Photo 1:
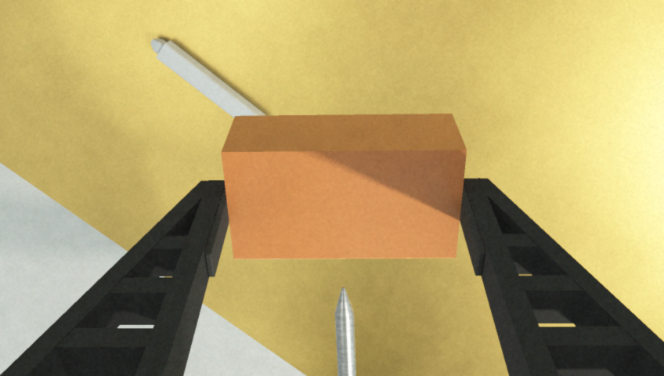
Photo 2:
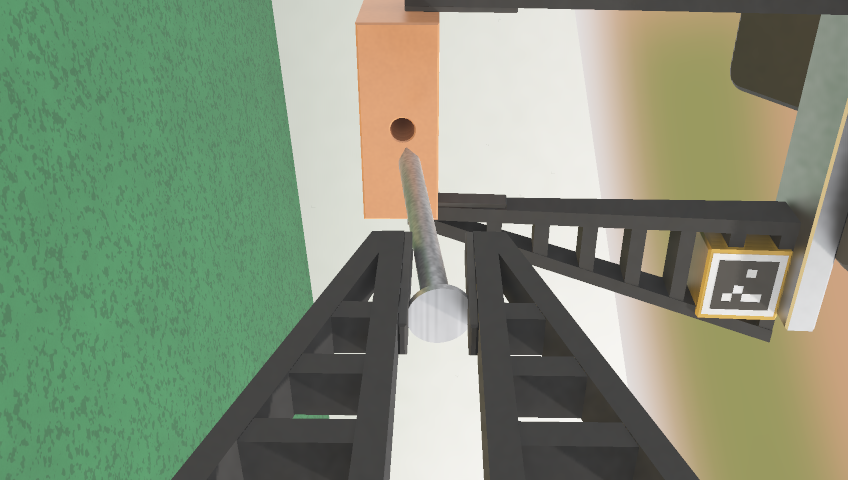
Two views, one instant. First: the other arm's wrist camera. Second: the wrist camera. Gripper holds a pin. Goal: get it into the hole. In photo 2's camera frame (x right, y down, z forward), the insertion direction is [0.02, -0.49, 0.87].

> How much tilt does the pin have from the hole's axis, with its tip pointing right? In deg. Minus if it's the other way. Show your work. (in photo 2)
Tip at (406, 149)
30 mm back along its center line: (424, 238)
If it were straight, that would be at (398, 233)
The difference has a component of 26.8 px right
At about 7.1 px/mm, that's 26.8 / 7.1 = 3.8 mm
Its tail end leans asin(3.8 / 30) = 7° that way, so its tip points left
So: -7

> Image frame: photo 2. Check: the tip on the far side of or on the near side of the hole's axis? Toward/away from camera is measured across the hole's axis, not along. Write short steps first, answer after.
Photo 2: tip at (406, 149), hole at (402, 130)
Photo 1: tip at (343, 287), hole at (346, 238)
Let g be the gap along the axis, d the offset away from photo 2's camera, and s the offset to the right in photo 2
s ≈ 1.1 mm
In photo 2 it looks 3.2 mm out along the axis: 0.37 g + 0.93 d - 0.01 s = 3.2
In photo 1 it looks 9.4 mm out along the axis: 0.83 g - 0.07 d + 0.56 s = 9.4
Solving: g = 10.5 mm, d = -0.7 mm
So: Near side

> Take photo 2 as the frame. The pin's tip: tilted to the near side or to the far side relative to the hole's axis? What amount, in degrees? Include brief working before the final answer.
If it were straight, the pin would be seen about 23° from end-on
It's seen about 25° from end-on
Its tail end leans 25 - 23 = 2° to the far side, so its tip points to the near side
So: 2 degrees to the near side

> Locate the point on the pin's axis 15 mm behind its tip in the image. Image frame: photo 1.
(346, 351)

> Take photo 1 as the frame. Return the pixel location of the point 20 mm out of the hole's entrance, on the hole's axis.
(347, 320)

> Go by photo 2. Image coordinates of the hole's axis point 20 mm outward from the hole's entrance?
(396, 175)

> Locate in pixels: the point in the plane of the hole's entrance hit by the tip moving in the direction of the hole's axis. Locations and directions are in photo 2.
(408, 126)

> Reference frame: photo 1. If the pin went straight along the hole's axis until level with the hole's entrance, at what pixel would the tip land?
(342, 241)
